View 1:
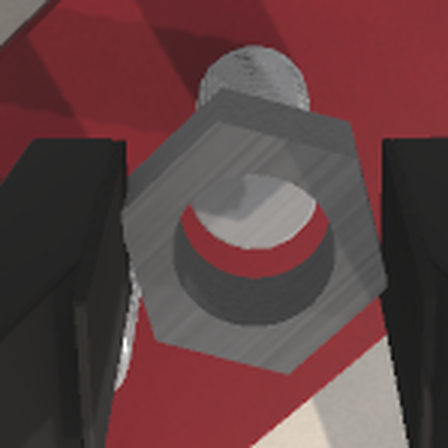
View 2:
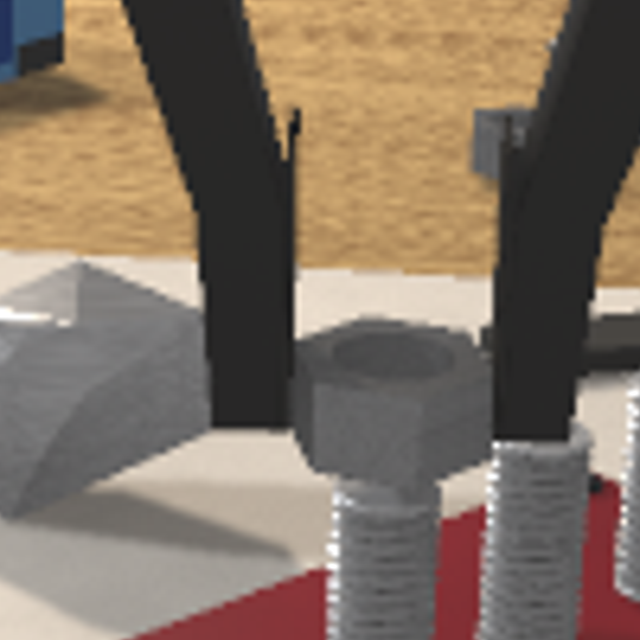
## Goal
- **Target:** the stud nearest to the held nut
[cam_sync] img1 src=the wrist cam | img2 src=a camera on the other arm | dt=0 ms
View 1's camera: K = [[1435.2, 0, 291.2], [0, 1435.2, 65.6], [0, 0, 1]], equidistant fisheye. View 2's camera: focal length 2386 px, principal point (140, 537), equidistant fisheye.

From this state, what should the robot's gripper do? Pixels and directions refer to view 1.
It's lined up and straight, so push it straight on.
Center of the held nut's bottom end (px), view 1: (255, 208)
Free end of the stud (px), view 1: (254, 190)
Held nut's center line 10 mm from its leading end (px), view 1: (253, 251)
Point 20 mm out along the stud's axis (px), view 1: (254, 285)
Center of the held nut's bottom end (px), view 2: (388, 445)
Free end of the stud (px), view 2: (387, 487)
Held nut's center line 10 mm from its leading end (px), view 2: (393, 358)
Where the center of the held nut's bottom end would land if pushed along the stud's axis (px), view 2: (386, 488)
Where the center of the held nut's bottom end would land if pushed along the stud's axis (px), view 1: (255, 187)
